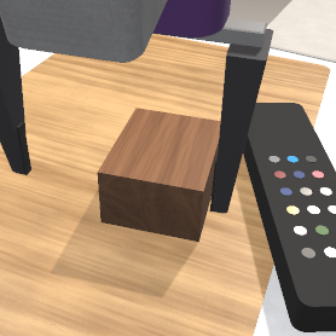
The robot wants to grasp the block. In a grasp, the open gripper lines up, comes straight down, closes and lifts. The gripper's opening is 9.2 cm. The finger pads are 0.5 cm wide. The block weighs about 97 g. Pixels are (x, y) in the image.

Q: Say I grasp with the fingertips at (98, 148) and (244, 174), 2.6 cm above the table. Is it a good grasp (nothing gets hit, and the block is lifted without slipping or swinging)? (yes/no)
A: yes
